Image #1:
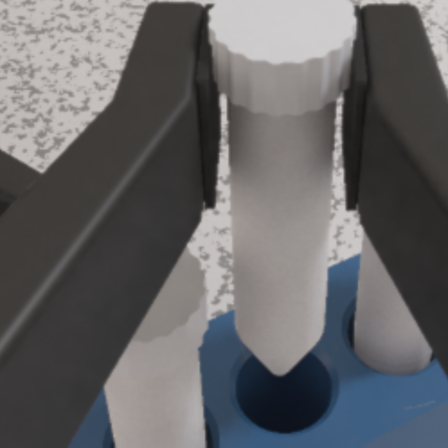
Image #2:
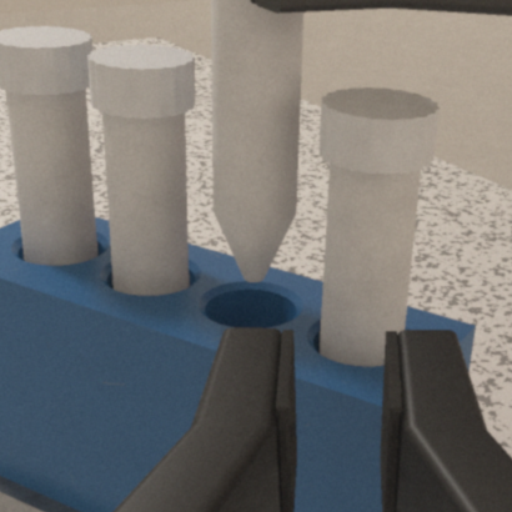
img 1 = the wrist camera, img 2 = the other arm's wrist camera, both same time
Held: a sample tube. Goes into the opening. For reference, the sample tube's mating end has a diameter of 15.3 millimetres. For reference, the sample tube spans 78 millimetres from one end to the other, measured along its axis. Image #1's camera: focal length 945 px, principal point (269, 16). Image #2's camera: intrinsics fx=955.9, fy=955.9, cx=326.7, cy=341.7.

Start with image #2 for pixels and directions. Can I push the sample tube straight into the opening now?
Yes. It's lined up and straight, so slide it straight in.
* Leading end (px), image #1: (279, 365)
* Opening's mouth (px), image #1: (283, 383)
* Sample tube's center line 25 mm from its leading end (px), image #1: (280, 276)
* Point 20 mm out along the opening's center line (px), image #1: (284, 317)
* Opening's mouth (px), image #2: (250, 303)
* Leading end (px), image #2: (253, 278)
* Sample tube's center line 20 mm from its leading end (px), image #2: (255, 177)
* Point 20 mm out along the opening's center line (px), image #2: (252, 206)
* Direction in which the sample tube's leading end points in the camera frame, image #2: [-0.05, 0.87, 0.49]
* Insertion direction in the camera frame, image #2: [-0.05, 0.87, 0.49]
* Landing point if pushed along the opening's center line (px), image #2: (253, 305)
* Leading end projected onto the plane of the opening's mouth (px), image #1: (279, 384)
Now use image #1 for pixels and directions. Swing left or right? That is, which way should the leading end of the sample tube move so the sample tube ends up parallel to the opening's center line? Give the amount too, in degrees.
0°
